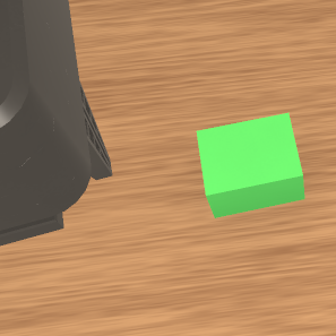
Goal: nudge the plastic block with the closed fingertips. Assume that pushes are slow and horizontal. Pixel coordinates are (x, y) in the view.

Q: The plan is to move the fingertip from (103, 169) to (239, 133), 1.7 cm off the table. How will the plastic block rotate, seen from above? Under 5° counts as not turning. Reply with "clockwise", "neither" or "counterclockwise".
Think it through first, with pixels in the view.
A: In the view, it goes mostly right.
The center of mass is at (251, 165). Projected to the push's height, it's at (250, 161).
The push's line passes above the center of mass.
Pushing right, above the center of mass, turns it clockwise.
Answer: clockwise
